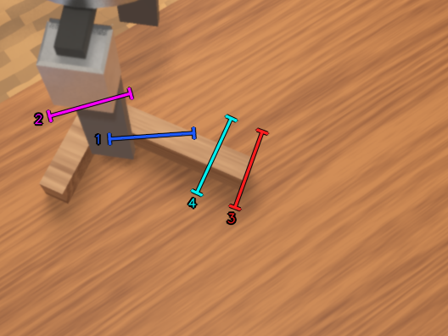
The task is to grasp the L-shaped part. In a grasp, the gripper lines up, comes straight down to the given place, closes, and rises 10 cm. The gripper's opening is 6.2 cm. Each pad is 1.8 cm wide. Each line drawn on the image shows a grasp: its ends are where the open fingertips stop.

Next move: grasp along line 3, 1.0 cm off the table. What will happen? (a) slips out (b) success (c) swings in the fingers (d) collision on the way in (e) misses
b
